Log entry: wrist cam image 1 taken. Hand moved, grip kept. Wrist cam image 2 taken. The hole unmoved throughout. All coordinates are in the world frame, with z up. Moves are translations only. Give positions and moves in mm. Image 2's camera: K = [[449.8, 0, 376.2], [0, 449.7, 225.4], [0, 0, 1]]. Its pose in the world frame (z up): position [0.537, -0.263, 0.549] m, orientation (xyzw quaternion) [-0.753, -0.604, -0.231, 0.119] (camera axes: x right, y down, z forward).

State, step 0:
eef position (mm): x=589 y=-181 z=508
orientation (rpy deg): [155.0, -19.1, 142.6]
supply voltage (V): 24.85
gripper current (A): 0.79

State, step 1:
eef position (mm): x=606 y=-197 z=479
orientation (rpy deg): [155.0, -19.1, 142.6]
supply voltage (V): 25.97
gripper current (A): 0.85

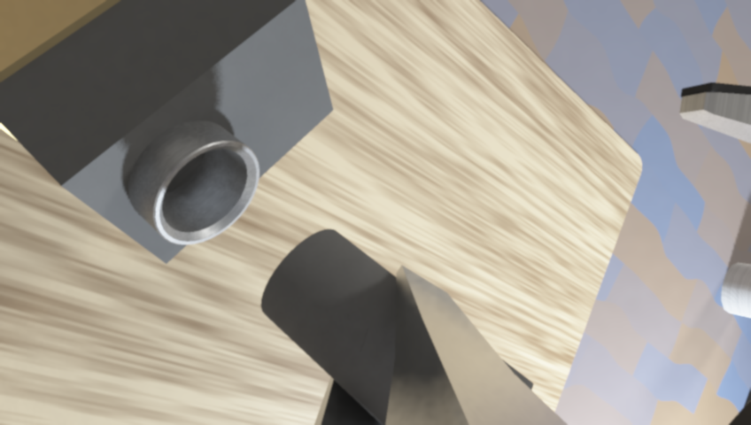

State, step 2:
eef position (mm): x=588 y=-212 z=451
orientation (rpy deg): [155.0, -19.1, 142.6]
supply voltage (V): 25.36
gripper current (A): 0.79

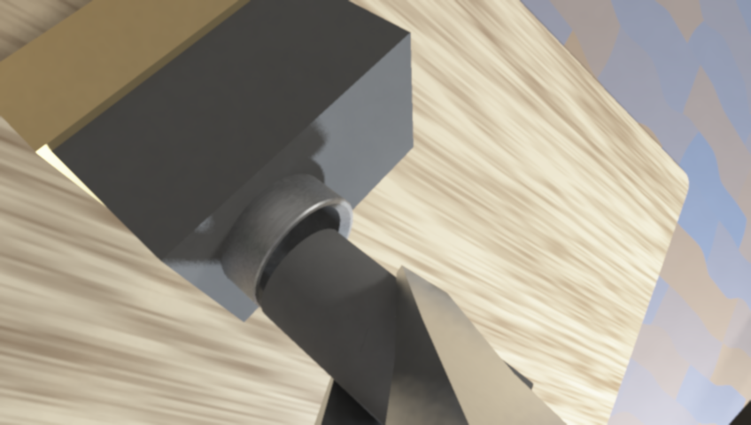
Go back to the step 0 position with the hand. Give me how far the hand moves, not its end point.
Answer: x=1 y=31 z=57
